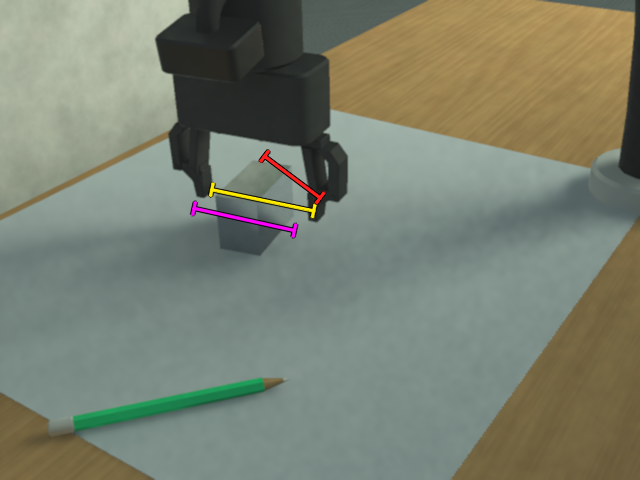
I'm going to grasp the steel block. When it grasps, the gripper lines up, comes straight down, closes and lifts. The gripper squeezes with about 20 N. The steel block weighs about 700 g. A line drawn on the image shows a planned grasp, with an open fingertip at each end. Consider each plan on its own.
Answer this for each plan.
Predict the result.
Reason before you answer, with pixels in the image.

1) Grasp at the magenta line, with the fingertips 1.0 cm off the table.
Open fingertips: (194, 208) and (294, 230)
Way in: clear.
The fingers overlap it by 3.4 cm from their tips.
Width at the pads: 3.2 cm
Once gripped, the pads press on it head-on.
Weight: about 700 g
Center of mass: (256, 206), 0.3 cm horizontally from the middle of where it's gripped
The pads can hold that.
Answer: It's held firmly, and lifts cleanly.

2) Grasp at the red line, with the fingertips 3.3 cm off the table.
Open fingertips: (264, 156) and (320, 197)
Way in: clear.
The fingers overlap it by 1.1 cm from their tips.
They meet a corner or a slope.
That's too steep for friction to hold.
Answer: It slips out as the fingers close.
